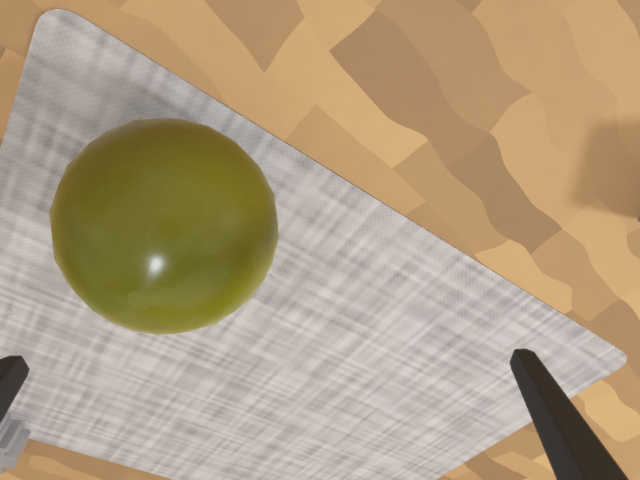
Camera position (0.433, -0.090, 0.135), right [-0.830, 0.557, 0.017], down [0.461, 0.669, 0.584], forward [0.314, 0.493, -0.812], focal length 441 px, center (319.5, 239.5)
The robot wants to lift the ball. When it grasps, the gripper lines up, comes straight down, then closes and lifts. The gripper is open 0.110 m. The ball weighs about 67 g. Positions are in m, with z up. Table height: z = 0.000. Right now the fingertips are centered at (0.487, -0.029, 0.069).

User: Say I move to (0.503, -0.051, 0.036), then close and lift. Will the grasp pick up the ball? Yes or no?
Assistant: Yes

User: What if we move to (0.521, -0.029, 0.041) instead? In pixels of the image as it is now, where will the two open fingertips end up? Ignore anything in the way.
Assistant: (4, 329) and (366, 324)

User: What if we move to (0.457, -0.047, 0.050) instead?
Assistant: (84, 197) and (579, 193)

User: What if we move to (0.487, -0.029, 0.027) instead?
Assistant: (99, 249) and (460, 246)
